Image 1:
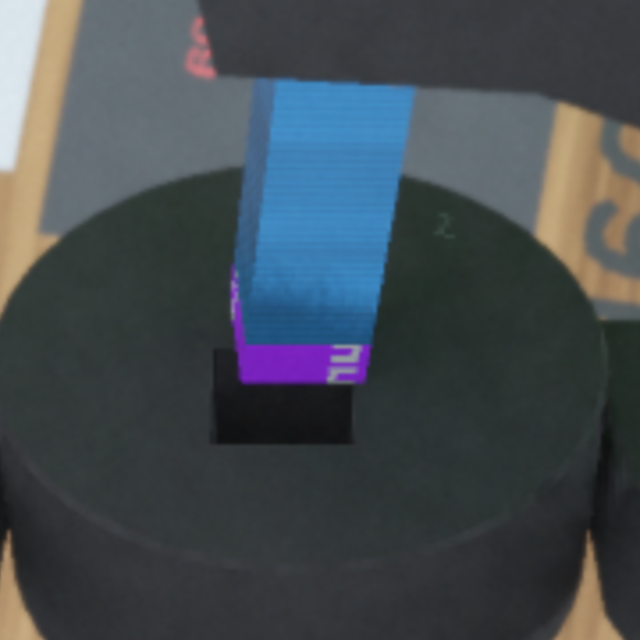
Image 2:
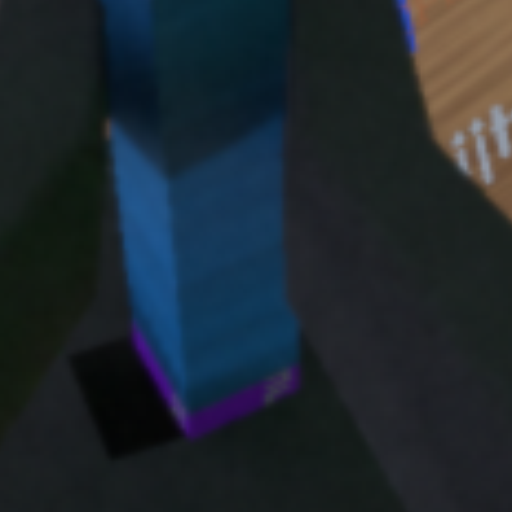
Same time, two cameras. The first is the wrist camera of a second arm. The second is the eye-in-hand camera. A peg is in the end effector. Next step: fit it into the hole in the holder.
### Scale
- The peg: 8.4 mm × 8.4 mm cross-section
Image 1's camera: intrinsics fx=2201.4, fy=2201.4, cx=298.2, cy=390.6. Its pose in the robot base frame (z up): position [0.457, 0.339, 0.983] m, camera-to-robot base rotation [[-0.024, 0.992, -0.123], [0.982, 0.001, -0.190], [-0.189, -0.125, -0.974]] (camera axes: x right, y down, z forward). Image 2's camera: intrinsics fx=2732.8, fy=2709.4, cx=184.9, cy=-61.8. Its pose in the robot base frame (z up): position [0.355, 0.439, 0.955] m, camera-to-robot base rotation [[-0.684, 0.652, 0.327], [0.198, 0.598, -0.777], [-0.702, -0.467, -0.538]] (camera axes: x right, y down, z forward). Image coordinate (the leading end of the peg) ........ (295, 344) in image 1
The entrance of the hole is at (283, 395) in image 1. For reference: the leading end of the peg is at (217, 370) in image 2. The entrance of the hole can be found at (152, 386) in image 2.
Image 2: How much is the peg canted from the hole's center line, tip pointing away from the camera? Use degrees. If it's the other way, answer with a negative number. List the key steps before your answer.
If it were straight, the peg would be seen about 35° from end-on
It's seen about 29° from end-on
Its tail end leans 35 - 29 = 6° nearer to the camera, so its tip points further from the camera
Answer: +6
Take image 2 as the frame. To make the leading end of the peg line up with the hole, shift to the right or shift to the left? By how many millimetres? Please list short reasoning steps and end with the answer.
Tip at (217, 370), hole at (152, 386)
Gap along the axis ≈ 0.6 mm
Pushed straight in, it lands at (217, 375)
Its miss has a component of 65.5 px to the right
Scale that way ≈ 14.4 px/mm
Offset = 65.5 / 14.4 = 4.5 mm
Answer: 4.5 mm left
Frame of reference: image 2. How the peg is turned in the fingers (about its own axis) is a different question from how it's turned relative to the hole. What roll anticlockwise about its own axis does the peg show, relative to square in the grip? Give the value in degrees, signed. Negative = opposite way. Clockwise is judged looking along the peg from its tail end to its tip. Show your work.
Across its tip, its midline runs from (169, 392) to (263, 348)
Square in the fingers, that would run from (164, 370) to (269, 370)
So it's rolled about 28° anticlockwise
Answer: +28
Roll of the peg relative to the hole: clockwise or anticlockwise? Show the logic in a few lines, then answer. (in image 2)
Across its tip, its midline runs from (169, 392) to (263, 348)
Matched to the hole, that would run from (167, 388) to (266, 353)
So it's rolled about 6° anticlockwise
Answer: anticlockwise
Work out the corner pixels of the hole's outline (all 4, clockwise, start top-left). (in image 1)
(214, 348), (352, 348), (355, 444), (210, 444)
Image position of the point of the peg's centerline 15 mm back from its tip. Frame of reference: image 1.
(319, 173)
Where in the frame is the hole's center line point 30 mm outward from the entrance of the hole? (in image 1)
(280, 13)
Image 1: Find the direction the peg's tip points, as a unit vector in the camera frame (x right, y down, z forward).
[-0.10, 0.72, 0.69]
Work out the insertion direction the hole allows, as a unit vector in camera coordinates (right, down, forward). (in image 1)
[0.00, 0.74, 0.67]
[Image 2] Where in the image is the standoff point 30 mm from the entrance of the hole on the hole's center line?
(122, 106)
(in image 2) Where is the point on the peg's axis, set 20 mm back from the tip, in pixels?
(205, 216)
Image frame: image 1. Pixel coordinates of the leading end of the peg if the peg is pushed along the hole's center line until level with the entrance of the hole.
(295, 351)
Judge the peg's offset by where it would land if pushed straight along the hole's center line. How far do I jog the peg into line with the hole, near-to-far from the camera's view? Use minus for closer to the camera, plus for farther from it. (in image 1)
-4.5 mm
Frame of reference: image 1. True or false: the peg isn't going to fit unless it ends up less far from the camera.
True
